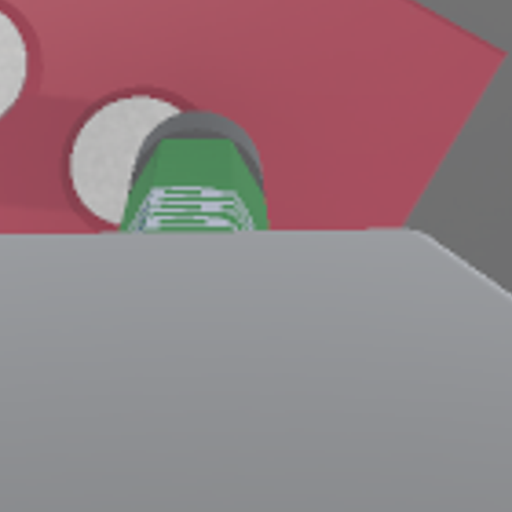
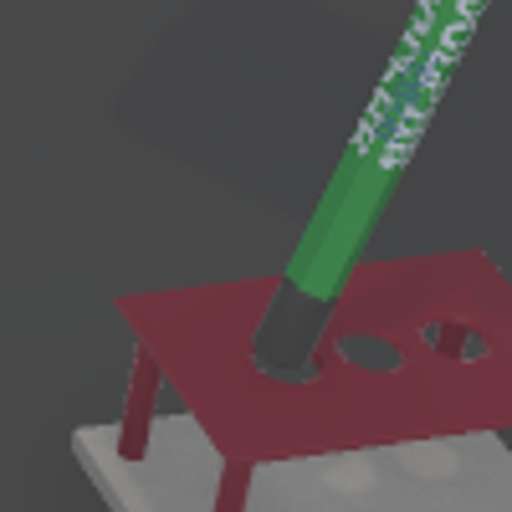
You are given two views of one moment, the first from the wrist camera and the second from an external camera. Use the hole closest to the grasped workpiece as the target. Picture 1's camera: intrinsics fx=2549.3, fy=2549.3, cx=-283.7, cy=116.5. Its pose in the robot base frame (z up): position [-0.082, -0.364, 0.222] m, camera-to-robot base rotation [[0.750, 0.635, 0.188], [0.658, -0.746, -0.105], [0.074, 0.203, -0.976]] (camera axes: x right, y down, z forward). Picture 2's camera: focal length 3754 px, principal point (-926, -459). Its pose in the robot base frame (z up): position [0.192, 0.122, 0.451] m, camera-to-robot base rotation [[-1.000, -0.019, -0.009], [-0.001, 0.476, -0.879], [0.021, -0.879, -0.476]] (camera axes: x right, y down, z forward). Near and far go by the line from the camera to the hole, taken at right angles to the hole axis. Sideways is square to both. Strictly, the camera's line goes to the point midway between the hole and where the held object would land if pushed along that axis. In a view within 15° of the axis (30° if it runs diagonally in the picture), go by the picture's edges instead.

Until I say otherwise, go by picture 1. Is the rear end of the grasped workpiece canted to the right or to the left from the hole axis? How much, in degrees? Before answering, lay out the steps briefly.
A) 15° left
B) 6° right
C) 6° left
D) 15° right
Leading end at (197, 171)
30 mm back along its center line: (194, 228)
If it were straight, that would be at (318, 276)
The difference has a component of 121.5 px to the left
At about 15.38 px/mm, that's 121.5 / 15.38 = 7.9 mm
Its rear end leans asin(7.9 / 30) = 15° that way, so its leading end points to the right
Answer: A

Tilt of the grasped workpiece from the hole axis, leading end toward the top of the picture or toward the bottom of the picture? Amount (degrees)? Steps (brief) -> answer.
Leading end at (197, 171)
30 mm back along its center line: (194, 228)
If it were straight, that would be at (318, 276)
The difference has a component of 45.7 px toward the top of the picture
At about 15.18 px/mm, that's 45.7 / 15.18 = 3.0 mm
Its rear end leans asin(3.0 / 30) = 6° that way, so its leading end points toward the bottom of the picture
Answer: 6° down

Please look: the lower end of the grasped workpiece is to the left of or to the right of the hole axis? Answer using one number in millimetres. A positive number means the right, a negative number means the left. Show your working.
Leading end at (197, 171), hole at (139, 164)
Gap along the axis ≈ 2.9 mm
Pushed straight in, it lands at (188, 163)
Its miss has a component of 48.7 px to the right
Scale that way ≈ 12.89 px/mm
Offset = 48.7 / 12.89 = 3.8 mm
Answer: 3.8
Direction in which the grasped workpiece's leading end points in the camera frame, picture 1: [0.19, -0.10, 0.98]
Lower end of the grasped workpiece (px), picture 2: (276, 355)
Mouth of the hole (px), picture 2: (286, 359)
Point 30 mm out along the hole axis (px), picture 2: (318, 217)
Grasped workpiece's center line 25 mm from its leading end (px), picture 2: (338, 233)
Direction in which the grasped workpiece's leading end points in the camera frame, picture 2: [-0.28, 0.89, 0.37]
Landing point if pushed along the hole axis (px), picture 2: (273, 369)
